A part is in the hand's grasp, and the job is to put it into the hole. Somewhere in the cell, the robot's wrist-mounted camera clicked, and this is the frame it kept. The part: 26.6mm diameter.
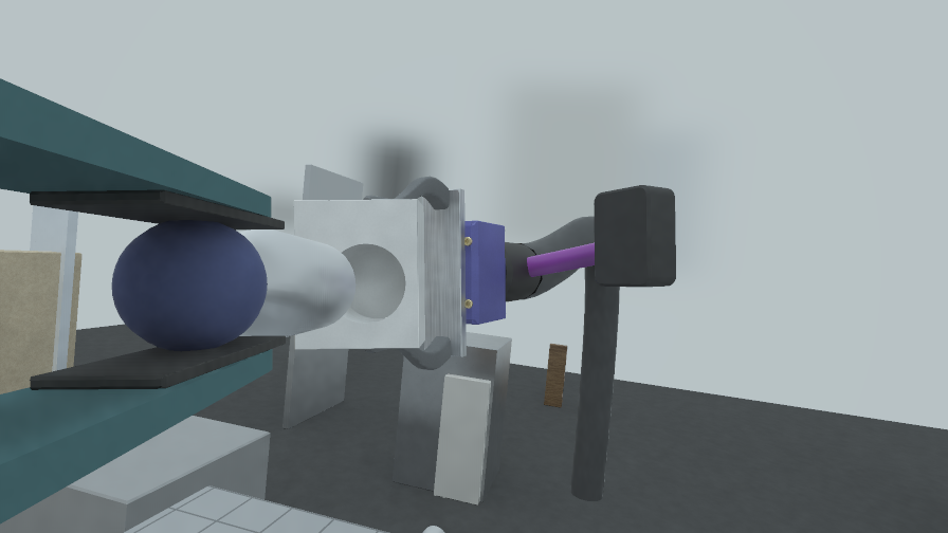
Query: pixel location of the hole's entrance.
(365, 283)

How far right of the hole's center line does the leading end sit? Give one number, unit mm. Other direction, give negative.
-6

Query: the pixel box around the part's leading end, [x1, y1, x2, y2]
[271, 244, 354, 326]

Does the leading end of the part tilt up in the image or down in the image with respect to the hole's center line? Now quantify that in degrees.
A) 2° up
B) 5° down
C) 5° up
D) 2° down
D

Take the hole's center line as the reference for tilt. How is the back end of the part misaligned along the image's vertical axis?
Tilted up

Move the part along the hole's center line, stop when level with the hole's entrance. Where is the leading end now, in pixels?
(351, 282)

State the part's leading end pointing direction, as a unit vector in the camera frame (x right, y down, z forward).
[0.01, 0.04, 1.00]

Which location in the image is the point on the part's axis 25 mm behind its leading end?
(279, 285)

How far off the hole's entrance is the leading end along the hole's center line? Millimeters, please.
Unclear from nearly end-on: about 38 to 58 mm. A look from the side would settle it.

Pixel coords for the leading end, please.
(313, 285)

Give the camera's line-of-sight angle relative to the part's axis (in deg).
19

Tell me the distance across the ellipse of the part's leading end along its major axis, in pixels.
84

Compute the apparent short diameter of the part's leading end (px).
82

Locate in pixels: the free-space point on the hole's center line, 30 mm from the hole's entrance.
(344, 285)
